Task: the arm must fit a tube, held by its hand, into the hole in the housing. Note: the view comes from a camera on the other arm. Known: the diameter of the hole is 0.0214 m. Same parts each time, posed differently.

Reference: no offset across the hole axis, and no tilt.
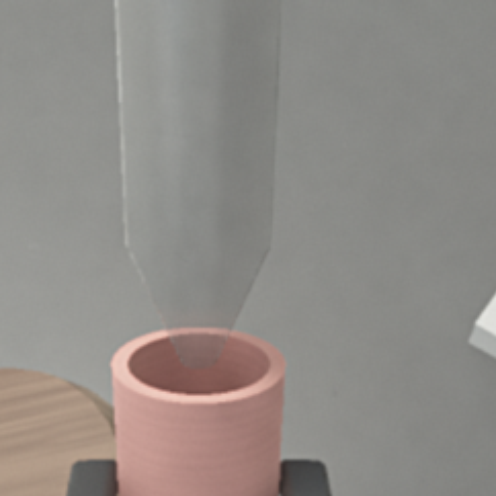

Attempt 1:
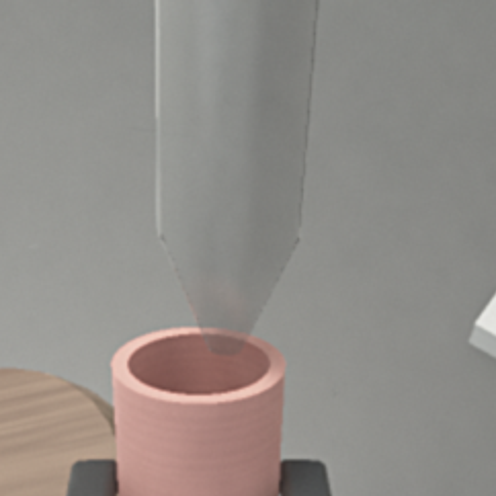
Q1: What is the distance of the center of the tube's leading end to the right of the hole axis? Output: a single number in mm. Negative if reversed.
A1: 3.9

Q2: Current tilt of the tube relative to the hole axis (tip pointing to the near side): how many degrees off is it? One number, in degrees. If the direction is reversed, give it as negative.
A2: -2.3

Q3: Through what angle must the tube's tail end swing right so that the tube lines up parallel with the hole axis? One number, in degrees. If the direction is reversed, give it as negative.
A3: -1.0

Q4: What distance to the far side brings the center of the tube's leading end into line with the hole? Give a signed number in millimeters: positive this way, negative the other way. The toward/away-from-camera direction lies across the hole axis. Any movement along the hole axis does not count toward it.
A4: -4.6

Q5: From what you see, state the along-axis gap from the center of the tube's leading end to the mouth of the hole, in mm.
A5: 0.3 mm

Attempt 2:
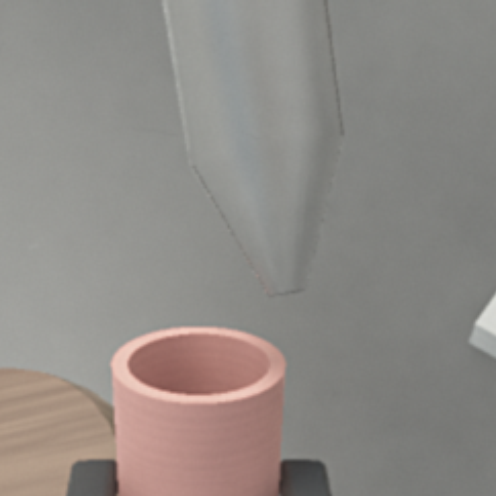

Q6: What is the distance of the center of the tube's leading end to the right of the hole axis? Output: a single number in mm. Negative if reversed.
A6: 12.3

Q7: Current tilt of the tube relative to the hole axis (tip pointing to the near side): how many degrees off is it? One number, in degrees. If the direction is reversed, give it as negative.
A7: 19.1

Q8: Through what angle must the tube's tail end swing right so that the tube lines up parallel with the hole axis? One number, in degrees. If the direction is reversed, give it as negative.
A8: 10.5

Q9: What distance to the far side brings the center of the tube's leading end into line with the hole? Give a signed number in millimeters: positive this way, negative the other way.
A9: 7.5

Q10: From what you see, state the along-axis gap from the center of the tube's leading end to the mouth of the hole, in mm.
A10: 14.1 mm
